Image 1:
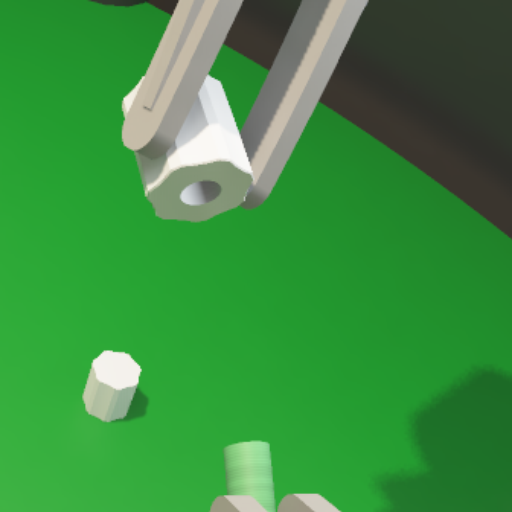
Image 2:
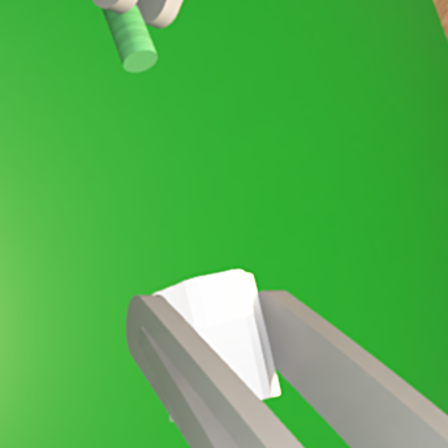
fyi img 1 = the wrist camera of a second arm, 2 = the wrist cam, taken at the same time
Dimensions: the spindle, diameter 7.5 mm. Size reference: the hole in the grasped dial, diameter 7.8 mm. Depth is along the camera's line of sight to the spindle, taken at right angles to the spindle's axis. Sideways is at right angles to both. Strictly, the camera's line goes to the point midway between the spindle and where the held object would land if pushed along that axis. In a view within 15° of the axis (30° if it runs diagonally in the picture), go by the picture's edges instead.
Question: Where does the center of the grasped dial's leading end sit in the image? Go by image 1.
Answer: (201, 193)
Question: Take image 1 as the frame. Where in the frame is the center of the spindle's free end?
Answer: (246, 447)
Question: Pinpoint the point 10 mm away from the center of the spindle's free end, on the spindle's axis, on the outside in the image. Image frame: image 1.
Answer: (239, 386)
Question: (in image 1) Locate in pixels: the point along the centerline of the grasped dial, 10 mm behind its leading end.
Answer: (188, 149)
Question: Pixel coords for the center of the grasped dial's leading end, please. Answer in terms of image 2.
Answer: (197, 287)
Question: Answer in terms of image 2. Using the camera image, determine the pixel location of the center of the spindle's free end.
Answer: (140, 61)
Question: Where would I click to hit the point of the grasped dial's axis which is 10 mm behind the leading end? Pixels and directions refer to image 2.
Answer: (210, 342)
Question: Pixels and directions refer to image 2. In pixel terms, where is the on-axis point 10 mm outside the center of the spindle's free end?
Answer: (154, 101)
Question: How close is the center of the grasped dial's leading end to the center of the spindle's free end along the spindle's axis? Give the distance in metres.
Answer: 0.0478 m
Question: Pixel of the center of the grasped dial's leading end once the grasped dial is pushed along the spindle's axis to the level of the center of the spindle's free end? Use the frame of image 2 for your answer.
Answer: (130, 70)
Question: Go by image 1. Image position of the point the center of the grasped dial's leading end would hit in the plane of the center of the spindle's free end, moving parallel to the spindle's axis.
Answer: (237, 452)
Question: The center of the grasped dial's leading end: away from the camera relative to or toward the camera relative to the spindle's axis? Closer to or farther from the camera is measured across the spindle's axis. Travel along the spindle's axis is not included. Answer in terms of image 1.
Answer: Away
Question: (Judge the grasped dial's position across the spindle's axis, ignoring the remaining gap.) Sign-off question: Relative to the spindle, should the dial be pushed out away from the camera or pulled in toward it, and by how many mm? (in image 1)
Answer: In toward the camera, 3.0 mm
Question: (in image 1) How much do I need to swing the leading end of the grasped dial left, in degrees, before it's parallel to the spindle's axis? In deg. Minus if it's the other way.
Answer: 5
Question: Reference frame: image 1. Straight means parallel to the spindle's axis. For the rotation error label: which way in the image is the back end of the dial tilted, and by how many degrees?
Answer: Left, 5°
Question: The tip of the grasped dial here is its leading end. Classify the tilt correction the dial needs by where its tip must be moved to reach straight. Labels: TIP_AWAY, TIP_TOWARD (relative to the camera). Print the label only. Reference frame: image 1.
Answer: TIP_AWAY
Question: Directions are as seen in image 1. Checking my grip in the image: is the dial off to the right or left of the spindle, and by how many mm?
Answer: Left, 1.5 mm
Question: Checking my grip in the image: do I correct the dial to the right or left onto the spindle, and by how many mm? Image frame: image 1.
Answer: Right, 1.5 mm
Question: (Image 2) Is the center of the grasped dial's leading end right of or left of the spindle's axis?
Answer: Left
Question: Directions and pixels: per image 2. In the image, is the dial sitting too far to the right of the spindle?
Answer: No
